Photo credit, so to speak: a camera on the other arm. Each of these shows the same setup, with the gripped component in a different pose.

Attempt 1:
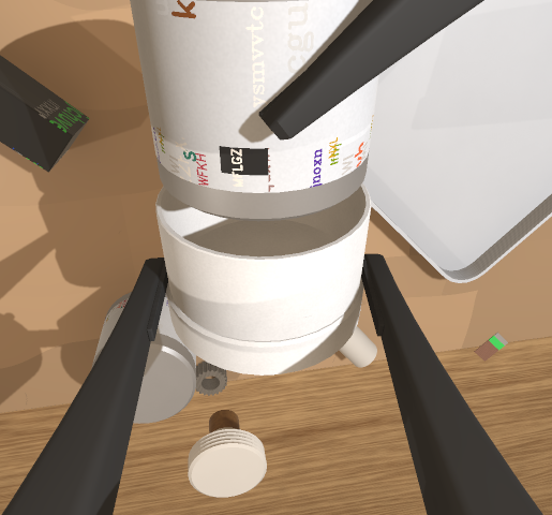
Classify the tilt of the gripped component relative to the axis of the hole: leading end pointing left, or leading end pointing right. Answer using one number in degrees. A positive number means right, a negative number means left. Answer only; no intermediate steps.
0
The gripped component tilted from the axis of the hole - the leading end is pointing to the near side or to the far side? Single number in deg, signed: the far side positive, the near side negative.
0
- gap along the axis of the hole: 9 mm

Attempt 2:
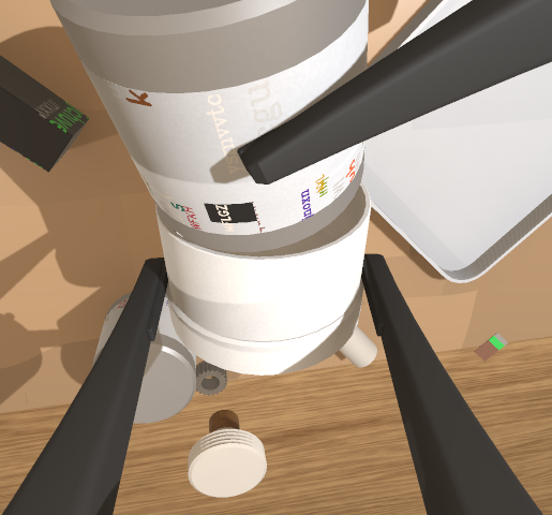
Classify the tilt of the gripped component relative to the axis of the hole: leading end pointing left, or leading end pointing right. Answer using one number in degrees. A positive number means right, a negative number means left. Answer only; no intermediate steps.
8
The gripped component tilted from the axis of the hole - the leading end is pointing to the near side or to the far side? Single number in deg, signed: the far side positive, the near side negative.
18
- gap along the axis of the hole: 11 mm

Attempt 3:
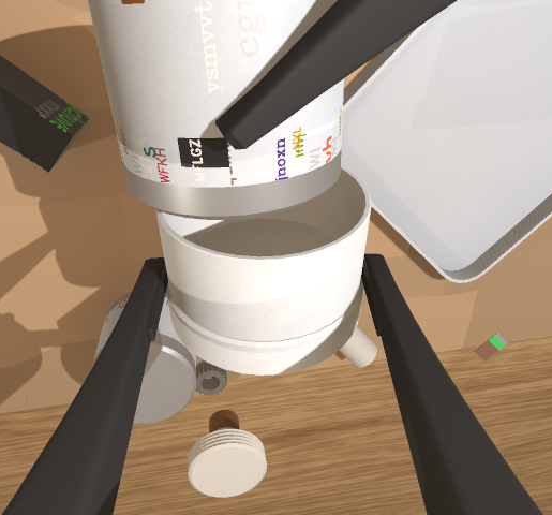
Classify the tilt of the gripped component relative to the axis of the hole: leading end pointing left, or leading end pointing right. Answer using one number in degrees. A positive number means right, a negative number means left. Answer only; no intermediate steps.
2
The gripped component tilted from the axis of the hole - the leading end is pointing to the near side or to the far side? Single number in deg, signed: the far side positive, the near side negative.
-6
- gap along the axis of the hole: 9 mm

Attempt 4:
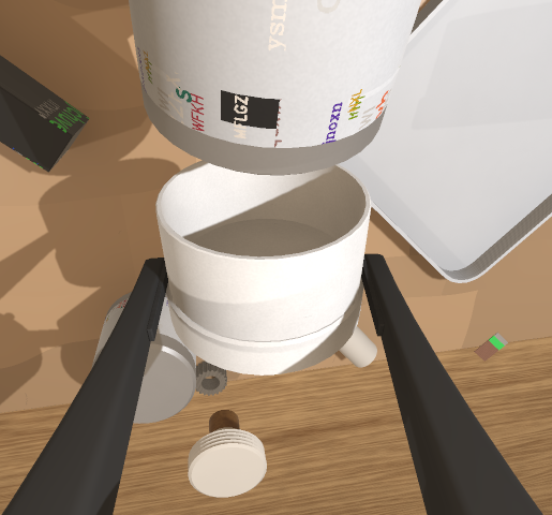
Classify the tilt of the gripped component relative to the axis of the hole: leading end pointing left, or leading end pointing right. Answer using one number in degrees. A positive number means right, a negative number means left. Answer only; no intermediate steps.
-5
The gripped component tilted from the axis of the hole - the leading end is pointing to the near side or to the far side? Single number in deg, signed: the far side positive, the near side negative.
15
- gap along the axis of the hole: 33 mm
